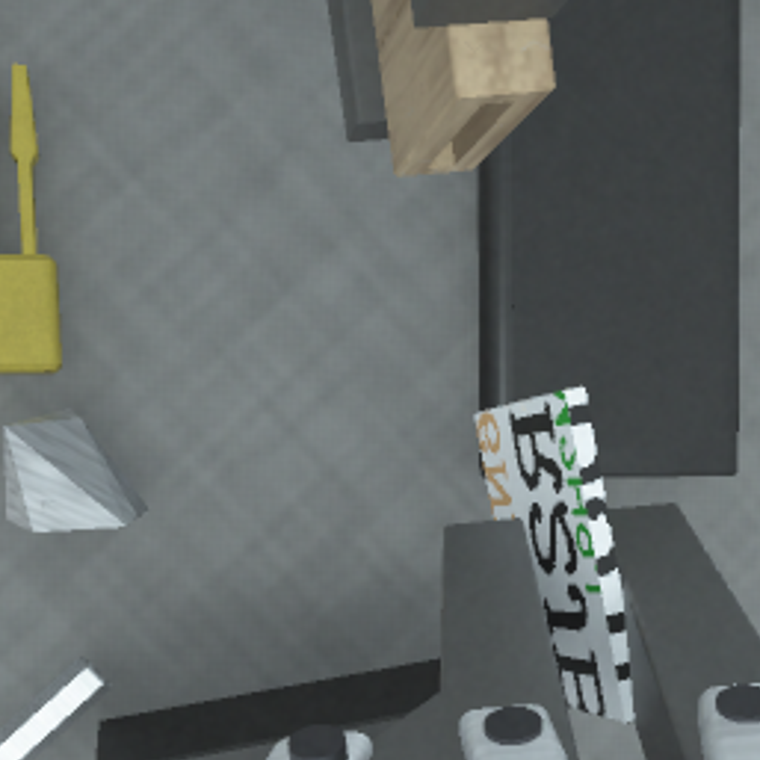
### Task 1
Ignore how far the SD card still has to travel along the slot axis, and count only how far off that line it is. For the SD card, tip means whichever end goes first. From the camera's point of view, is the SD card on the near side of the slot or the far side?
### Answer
The near side.
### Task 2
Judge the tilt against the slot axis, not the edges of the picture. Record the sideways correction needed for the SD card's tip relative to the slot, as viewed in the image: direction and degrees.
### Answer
Right, 3°
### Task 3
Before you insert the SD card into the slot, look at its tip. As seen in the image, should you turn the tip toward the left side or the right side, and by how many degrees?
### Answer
The right side, 3 degrees
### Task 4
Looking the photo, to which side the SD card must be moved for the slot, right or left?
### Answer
Left
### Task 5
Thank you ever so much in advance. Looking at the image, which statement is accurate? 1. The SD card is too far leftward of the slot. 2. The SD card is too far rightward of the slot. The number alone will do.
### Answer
2
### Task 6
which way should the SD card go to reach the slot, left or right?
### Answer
left
